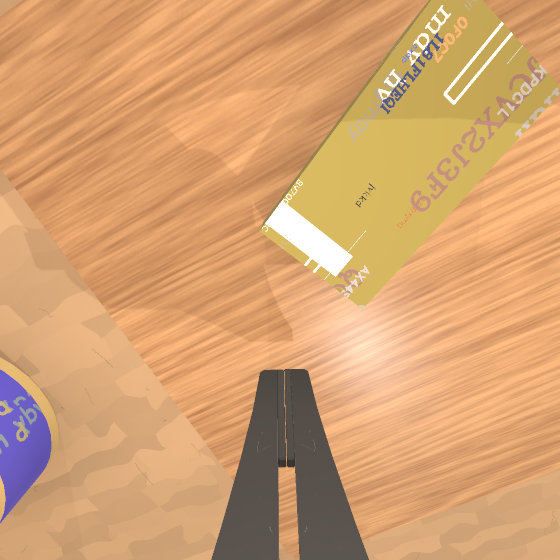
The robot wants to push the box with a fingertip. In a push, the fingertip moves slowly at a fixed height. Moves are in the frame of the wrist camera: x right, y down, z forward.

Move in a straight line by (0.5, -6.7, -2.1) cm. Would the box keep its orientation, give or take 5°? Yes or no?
No
